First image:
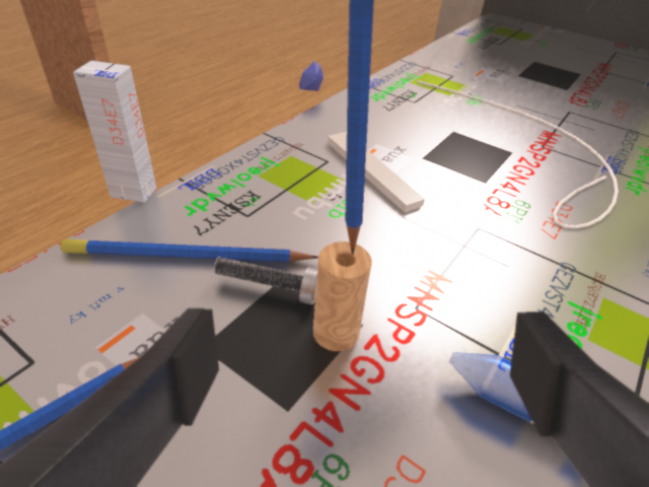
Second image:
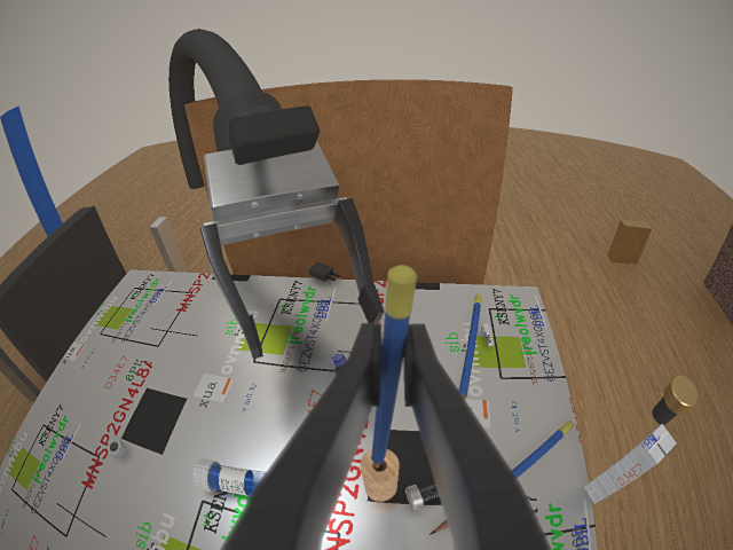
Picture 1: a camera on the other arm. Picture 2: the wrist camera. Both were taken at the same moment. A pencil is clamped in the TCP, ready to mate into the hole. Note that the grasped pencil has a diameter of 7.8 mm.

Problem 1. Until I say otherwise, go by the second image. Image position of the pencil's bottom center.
(376, 468)

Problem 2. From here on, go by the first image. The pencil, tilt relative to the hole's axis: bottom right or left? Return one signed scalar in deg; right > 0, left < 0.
4.3

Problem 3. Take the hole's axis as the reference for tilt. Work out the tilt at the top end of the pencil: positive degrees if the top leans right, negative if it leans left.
-4.3°

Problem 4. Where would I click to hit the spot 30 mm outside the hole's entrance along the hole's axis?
(352, 203)

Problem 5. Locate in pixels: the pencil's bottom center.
(352, 254)

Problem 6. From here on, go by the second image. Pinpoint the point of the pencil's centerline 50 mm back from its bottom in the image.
(381, 434)

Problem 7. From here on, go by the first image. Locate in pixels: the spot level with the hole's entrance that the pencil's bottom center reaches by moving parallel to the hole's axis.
(352, 256)

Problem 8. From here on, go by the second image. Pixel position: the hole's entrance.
(379, 464)

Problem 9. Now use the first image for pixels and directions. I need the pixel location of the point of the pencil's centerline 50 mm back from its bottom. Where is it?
(356, 152)

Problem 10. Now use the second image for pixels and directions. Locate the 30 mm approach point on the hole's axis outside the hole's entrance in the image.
(378, 447)

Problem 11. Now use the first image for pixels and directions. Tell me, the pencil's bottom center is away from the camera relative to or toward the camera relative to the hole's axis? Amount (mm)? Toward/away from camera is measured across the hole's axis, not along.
away, 1.9 mm

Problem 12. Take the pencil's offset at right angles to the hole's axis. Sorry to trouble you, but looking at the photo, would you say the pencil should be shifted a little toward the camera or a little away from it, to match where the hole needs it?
toward

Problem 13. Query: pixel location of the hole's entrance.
(345, 258)

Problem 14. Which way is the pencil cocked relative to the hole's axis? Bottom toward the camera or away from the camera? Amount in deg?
toward, 0.7 degrees

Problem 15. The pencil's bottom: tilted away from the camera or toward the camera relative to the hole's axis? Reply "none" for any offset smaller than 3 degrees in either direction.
none

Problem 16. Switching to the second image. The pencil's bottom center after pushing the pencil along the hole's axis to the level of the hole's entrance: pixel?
(376, 469)

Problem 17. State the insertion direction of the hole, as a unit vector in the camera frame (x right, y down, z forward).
[0.05, 0.77, 0.63]

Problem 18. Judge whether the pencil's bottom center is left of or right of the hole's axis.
left
